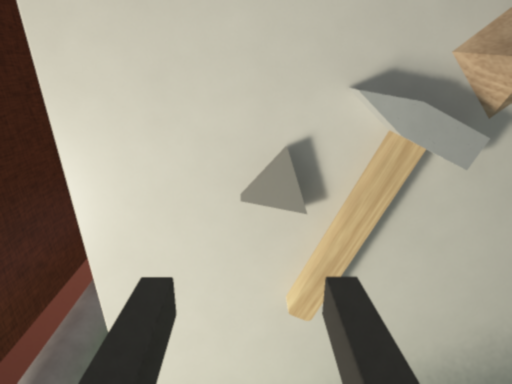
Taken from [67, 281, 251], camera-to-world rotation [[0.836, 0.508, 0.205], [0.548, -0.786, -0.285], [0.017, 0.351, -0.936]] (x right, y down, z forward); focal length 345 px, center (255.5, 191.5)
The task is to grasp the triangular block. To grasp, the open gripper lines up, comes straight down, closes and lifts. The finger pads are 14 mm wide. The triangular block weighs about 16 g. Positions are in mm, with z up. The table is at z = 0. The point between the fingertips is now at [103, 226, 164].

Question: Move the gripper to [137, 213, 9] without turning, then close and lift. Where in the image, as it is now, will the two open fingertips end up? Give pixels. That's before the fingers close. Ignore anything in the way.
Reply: [248, 198] and [308, 198]

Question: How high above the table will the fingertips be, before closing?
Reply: 9 mm

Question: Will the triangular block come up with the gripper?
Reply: No.
